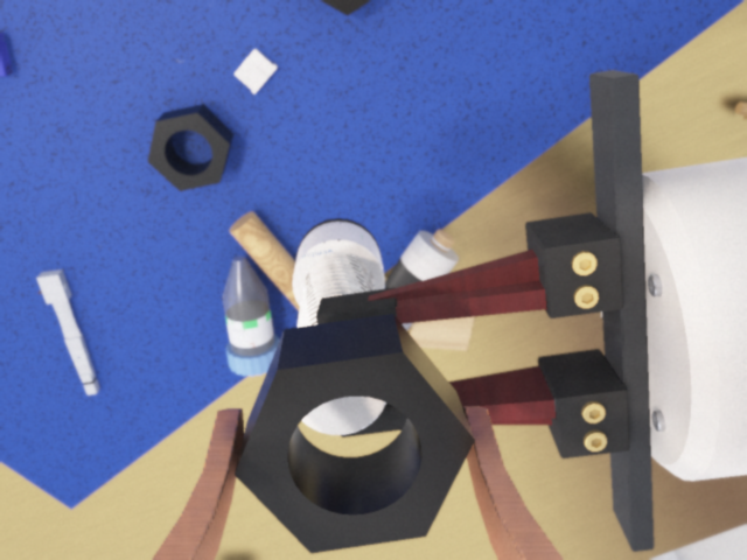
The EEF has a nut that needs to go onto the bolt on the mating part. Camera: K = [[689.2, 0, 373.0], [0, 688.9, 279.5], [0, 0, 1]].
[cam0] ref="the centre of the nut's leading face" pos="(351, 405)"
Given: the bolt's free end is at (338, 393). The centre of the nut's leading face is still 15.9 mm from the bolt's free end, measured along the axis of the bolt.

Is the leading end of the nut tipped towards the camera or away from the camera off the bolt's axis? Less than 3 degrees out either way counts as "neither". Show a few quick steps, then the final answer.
If it were straight, the nut would be seen about 29° from end-on
It's seen about 27° from end-on
Its rear end leans 29 - 27 = 2° towards the camera, so its leading end points away from the camera
So: neither

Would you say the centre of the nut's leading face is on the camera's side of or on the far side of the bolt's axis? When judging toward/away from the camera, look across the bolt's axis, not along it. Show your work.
Leading end at (351, 405), bolt at (338, 393)
Gap along the axis ≈ 15.9 mm
Pushed straight on, it lands at (350, 371)
Its miss has a component of 21.8 px towards the camera
Scale that way ≈ 3.83 px/mm
Offset = 21.8 / 3.83 = 5.7 mm
So: Camera's side

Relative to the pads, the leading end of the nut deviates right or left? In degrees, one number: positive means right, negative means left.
-1

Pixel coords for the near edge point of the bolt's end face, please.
(338, 351)

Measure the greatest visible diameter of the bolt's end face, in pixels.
92

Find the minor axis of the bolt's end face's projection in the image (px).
82

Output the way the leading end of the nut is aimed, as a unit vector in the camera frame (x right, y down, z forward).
[-0.06, -0.29, 0.96]

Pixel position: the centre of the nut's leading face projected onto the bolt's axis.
(338, 429)
